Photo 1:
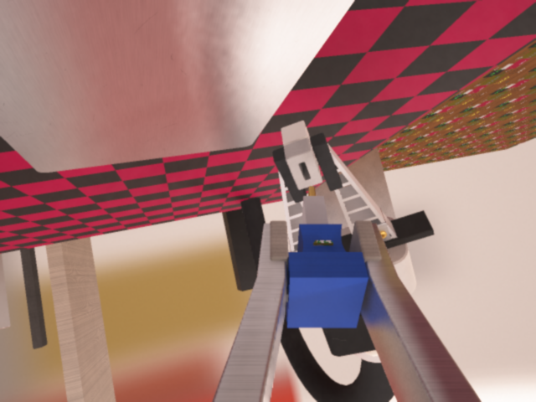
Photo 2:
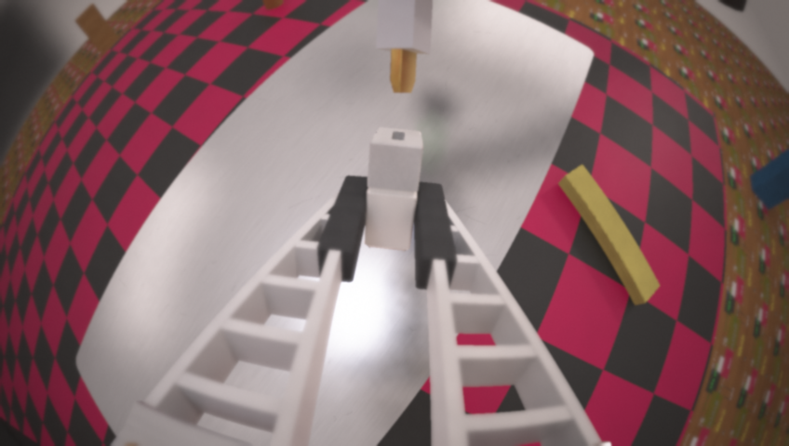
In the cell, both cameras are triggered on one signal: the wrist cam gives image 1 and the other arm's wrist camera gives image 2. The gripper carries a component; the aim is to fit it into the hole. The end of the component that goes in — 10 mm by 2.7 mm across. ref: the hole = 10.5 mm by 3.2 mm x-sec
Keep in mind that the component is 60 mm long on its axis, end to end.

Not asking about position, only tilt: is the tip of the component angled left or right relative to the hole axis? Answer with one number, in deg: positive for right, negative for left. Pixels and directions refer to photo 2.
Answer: 3
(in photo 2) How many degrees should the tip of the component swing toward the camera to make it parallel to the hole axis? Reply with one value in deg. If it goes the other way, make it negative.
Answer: -2
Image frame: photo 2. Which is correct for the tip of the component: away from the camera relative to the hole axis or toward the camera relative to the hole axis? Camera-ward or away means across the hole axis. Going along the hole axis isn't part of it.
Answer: toward
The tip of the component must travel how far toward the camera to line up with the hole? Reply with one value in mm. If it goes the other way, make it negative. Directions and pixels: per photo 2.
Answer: -3.6
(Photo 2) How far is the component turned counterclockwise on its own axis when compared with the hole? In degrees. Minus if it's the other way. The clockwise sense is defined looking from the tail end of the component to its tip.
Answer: -21
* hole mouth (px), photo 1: (304, 171)
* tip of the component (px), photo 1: (310, 192)
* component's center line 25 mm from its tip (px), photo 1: (315, 231)
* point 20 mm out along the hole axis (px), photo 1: (310, 199)
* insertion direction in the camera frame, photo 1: [-0.06, -0.64, 0.76]
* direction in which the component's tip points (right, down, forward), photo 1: [0.00, -0.64, 0.77]
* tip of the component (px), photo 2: (402, 92)
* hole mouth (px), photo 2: (398, 135)
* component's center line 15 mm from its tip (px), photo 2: (405, 30)
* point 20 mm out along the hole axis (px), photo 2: (406, 57)
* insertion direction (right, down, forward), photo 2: [-0.09, 0.88, 0.47]
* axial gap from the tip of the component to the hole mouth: 11.3 mm
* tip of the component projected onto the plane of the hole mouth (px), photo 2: (398, 138)
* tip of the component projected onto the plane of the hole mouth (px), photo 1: (307, 177)
